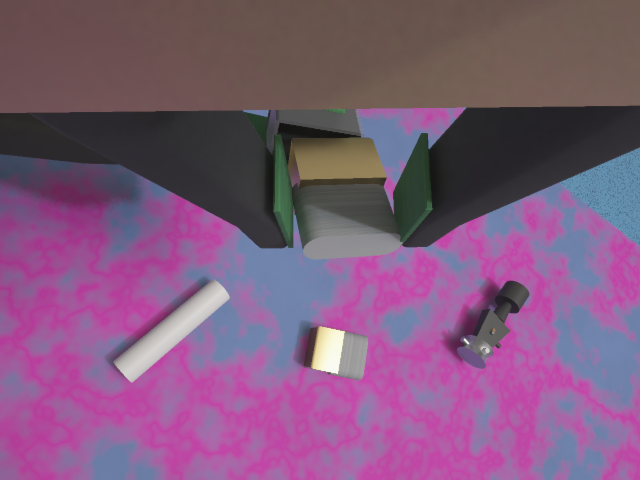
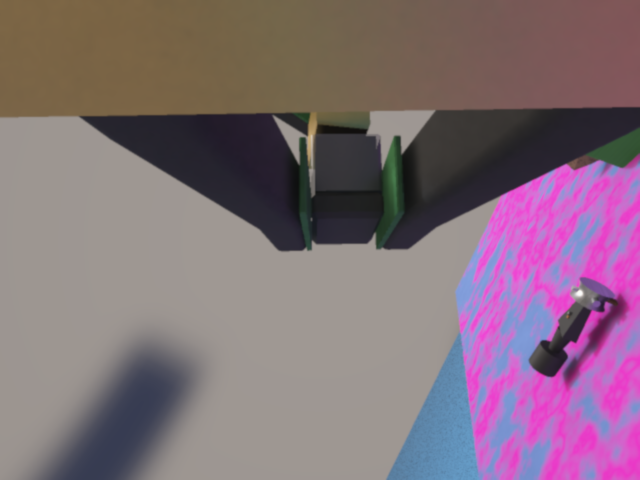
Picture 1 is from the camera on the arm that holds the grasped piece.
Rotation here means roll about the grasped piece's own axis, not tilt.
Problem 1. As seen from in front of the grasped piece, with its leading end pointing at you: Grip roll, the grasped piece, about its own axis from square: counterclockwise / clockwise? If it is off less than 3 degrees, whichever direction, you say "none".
Counterclockwise
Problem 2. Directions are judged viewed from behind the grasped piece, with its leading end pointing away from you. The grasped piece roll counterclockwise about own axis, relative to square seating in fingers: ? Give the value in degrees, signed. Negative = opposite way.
-10
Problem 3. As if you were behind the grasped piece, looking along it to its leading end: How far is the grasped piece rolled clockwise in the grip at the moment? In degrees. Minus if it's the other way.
10
